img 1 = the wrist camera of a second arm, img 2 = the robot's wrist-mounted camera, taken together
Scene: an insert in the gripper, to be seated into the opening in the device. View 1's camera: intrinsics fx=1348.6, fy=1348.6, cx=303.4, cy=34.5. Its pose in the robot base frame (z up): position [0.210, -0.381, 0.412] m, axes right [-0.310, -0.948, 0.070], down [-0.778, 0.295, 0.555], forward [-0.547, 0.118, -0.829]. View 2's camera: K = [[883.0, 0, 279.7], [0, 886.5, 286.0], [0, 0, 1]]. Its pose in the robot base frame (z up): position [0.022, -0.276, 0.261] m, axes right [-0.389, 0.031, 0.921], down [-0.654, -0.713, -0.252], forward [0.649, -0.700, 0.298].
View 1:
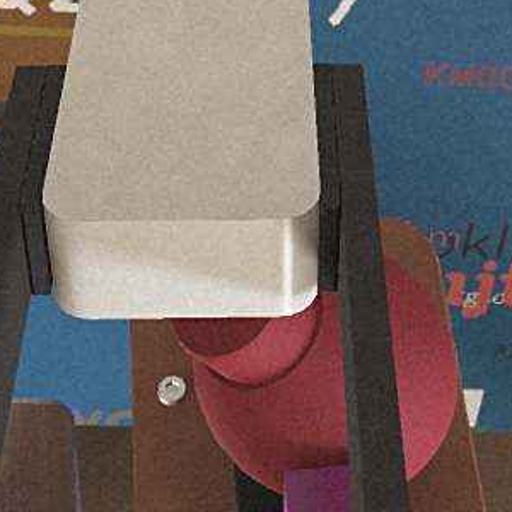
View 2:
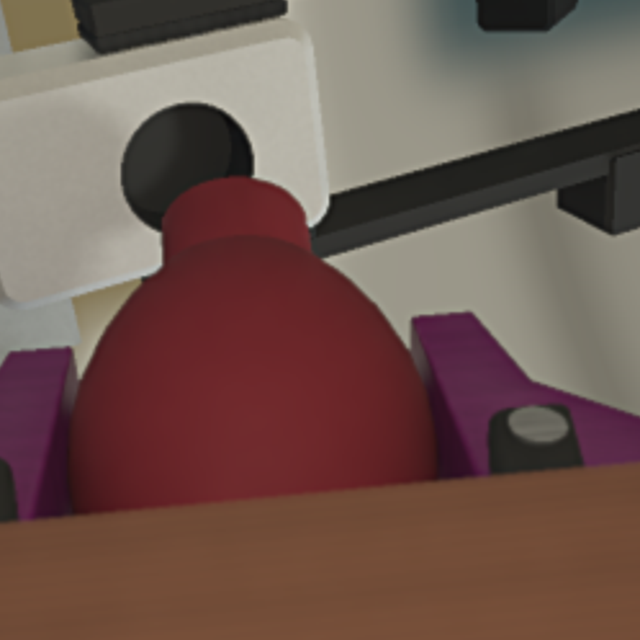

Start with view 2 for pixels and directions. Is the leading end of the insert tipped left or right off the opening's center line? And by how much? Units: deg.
right, 13°

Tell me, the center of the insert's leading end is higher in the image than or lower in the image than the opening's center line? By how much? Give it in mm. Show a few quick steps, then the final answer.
Leading end at (233, 222), opening at (189, 171)
Gap along the axis ≈ 13.4 mm
Pushed straight in, it lands at (200, 187)
Its miss has a component of 17.5 px down in the image
Scale that way ≈ 7.53 px/mm
Offset = 17.5 / 7.53 = 2.3 mm
=> lower, 2.3 mm

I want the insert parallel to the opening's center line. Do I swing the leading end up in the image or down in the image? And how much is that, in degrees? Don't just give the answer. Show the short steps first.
Leading end at (233, 222)
30 mm back along its center line: (254, 468)
If it were straight, that would be at (344, 337)
The difference has a component of 145.4 px down in the image
At about 9.27 px/mm, that's 145.4 / 9.27 = 15.7 mm
Its tail end leans asin(15.7 / 30) = 32° that way, so its leading end points up in the image
=> down, 32°
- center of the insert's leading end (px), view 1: (225, 294)
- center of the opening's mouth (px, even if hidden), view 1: (202, 209)
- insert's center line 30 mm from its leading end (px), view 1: (332, 373)
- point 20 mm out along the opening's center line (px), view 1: (206, 325)
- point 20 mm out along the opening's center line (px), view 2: (240, 224)
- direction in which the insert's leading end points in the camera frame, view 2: [-0.10, -0.83, 0.55]
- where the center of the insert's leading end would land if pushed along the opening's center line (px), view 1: (222, 214)

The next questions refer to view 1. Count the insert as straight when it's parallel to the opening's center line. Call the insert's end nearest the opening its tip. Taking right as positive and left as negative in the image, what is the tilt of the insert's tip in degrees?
-30°

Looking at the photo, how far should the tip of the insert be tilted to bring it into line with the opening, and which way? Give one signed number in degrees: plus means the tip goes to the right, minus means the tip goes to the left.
30°
